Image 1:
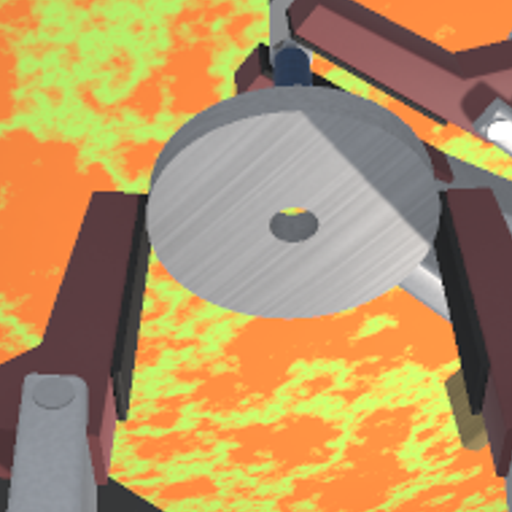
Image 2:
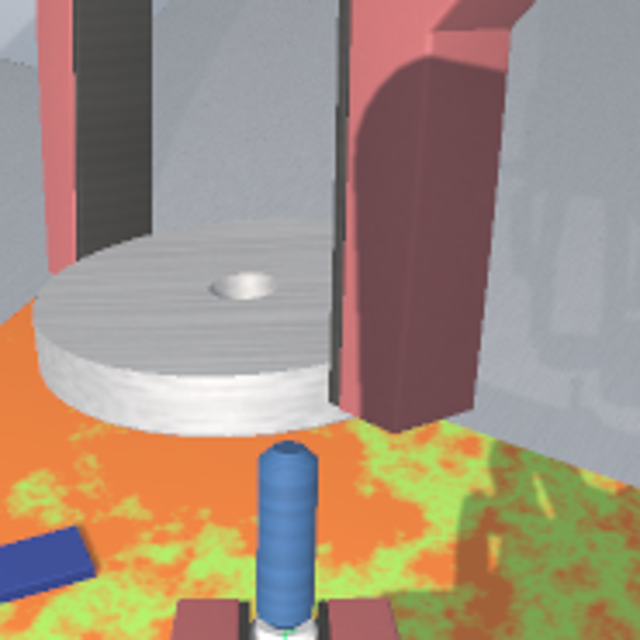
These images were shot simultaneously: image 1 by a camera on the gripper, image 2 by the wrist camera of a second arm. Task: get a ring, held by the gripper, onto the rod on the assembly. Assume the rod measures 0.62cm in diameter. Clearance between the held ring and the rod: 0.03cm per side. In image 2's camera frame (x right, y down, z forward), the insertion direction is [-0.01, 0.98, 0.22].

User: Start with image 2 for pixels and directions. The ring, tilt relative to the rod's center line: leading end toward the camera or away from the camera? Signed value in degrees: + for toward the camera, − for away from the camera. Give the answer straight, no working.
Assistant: -5
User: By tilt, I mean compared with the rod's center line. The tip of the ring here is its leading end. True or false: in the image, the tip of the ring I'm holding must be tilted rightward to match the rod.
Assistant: False
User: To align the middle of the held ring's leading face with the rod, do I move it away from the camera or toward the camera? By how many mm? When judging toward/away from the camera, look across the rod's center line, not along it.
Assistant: 2.2 mm away
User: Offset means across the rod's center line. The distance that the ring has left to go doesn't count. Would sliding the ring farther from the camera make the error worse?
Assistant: No
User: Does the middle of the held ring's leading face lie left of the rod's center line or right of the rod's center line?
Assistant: left
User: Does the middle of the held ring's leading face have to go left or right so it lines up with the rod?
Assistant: right
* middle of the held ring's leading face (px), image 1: (292, 197)
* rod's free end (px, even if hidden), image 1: (295, 125)
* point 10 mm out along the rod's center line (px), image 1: (297, 162)
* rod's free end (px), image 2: (288, 447)
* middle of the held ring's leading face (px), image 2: (249, 341)
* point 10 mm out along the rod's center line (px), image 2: (290, 355)
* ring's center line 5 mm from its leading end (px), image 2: (245, 293)
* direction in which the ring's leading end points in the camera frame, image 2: [0.07, 0.95, 0.30]
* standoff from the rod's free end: 12.2 mm
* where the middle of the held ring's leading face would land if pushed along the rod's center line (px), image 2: (248, 455)
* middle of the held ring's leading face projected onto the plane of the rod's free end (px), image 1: (290, 150)
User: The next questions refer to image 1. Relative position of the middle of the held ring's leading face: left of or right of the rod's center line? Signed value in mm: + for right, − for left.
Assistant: -0.9
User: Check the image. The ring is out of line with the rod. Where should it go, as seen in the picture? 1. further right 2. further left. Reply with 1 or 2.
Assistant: 1
